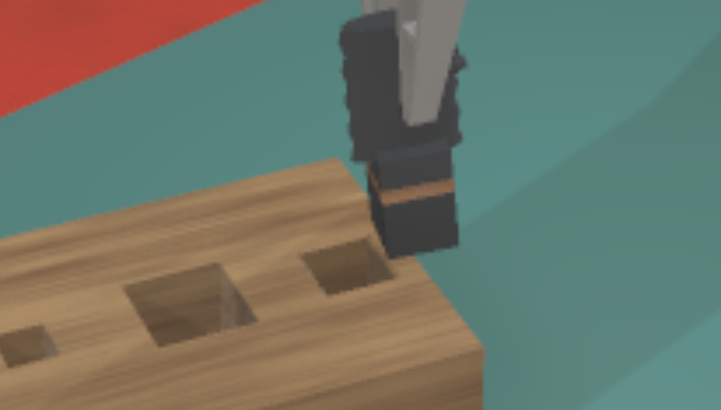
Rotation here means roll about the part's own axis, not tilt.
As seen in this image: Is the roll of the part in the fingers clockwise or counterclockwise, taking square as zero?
Clockwise
